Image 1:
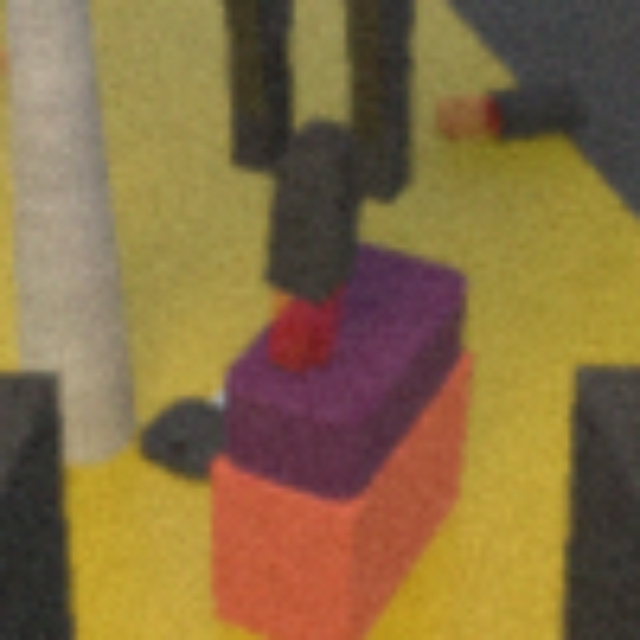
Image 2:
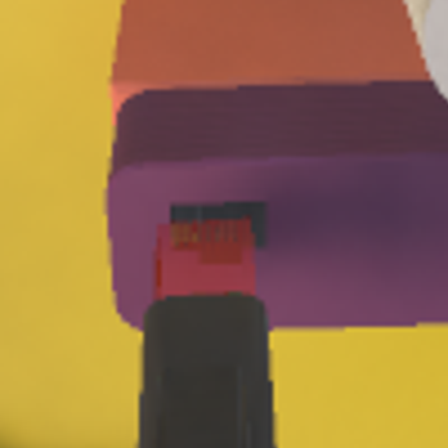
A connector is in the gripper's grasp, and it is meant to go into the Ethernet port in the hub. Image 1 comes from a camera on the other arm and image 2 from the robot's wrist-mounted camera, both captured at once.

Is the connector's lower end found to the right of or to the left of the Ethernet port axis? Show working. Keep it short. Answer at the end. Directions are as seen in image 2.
Tip at (205, 240), Ethernet port at (218, 226)
Gap along the axis ≈ 1.8 mm
Pushed straight in, it lands at (205, 231)
Its miss has a component of 12.9 px to the left
Scale that way ≈ 8.02 px/mm
Offset = 12.9 / 8.02 = 1.6 mm
Answer: Left
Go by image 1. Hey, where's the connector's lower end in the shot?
(300, 350)
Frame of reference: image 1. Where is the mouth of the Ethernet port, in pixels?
(301, 352)
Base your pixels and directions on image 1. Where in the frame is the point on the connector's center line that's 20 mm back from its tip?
(311, 251)
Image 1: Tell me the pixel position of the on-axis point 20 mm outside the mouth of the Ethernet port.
(303, 253)
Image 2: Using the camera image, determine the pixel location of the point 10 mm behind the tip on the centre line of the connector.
(206, 299)
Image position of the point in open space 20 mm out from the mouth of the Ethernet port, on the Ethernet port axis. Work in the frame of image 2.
(217, 338)
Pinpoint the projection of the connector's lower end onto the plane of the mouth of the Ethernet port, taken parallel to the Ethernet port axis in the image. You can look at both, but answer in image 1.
(300, 358)
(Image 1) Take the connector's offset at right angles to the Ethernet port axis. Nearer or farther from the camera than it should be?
nearer
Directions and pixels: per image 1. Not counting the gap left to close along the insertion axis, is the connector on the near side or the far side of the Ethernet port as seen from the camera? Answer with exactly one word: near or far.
near
